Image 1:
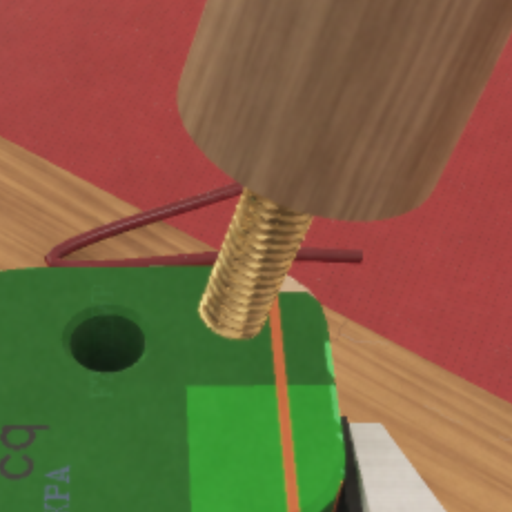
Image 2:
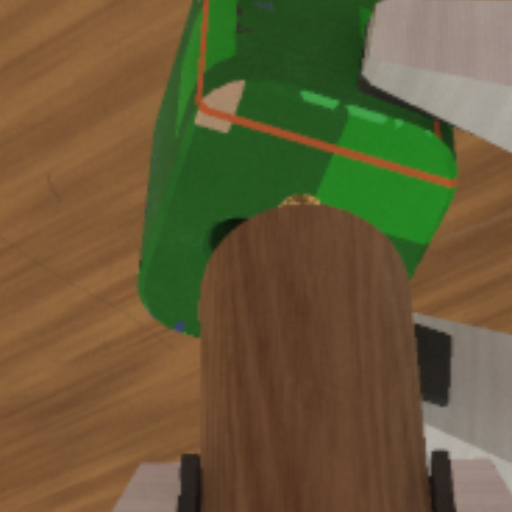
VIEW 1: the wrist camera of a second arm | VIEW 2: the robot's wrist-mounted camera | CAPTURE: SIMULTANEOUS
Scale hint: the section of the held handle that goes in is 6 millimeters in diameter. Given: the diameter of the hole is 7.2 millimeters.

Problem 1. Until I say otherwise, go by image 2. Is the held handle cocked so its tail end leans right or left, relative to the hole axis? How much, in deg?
Right, 0.6°
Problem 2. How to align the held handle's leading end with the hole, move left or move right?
Left
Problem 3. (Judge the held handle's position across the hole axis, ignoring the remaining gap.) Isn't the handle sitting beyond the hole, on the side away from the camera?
No
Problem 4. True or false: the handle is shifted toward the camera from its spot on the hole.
True
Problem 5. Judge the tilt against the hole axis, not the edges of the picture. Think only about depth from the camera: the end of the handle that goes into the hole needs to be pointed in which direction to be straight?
Toward the camera
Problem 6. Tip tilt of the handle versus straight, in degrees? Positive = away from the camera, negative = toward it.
+14.1°
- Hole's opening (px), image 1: (107, 338)
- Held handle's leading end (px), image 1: (230, 317)
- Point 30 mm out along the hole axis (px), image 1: (94, 59)
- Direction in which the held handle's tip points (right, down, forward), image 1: [-0.24, 0.57, 0.78]
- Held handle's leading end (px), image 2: (301, 218)
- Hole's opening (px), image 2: (240, 246)
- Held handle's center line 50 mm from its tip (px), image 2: (314, 480)
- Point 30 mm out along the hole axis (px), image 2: (232, 435)
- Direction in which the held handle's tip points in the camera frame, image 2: [-0.03, -0.62, 0.79]
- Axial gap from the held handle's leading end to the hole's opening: 6.8 mm
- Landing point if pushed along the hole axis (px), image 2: (301, 179)
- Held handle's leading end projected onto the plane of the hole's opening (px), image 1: (226, 367)
